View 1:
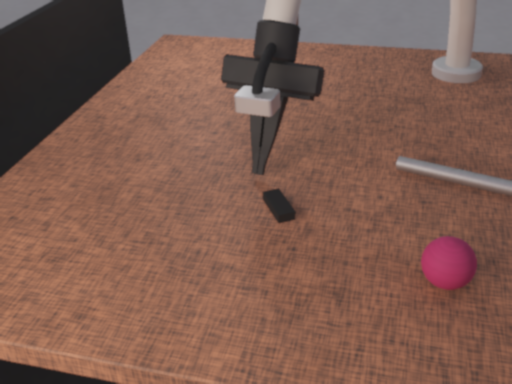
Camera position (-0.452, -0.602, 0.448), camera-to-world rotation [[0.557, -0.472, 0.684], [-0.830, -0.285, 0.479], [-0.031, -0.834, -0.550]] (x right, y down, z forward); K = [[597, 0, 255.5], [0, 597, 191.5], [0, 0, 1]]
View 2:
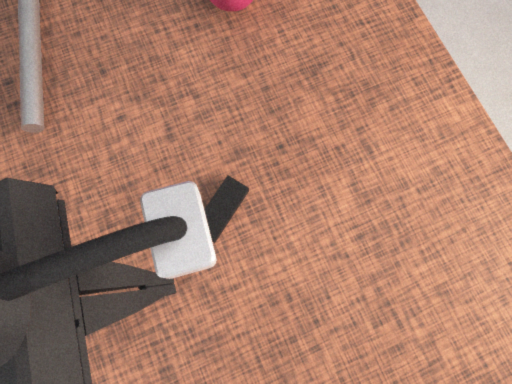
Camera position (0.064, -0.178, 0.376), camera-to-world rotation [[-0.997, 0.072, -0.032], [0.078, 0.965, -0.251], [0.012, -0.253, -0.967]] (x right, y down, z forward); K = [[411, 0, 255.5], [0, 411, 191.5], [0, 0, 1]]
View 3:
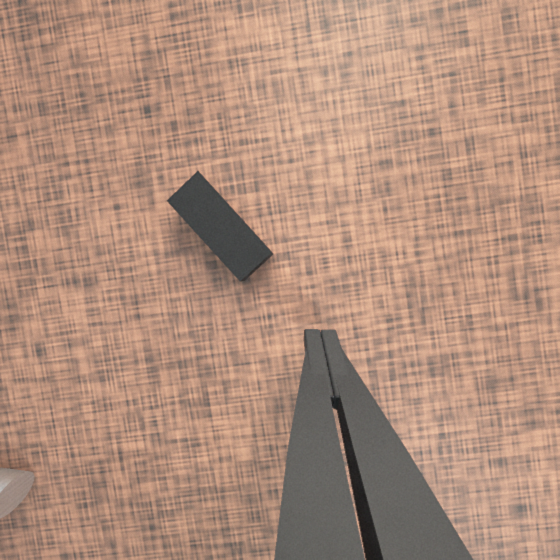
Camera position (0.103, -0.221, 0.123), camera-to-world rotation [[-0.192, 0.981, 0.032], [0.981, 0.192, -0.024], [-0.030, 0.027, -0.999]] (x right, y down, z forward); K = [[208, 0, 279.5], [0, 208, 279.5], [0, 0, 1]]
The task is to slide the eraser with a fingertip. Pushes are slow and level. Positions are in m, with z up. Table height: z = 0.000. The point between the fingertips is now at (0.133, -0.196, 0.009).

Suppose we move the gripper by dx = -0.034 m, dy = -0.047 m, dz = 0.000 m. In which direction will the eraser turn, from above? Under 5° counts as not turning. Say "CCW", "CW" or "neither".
neither

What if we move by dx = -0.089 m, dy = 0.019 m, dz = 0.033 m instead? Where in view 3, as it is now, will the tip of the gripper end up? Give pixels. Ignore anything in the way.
(431, 138)
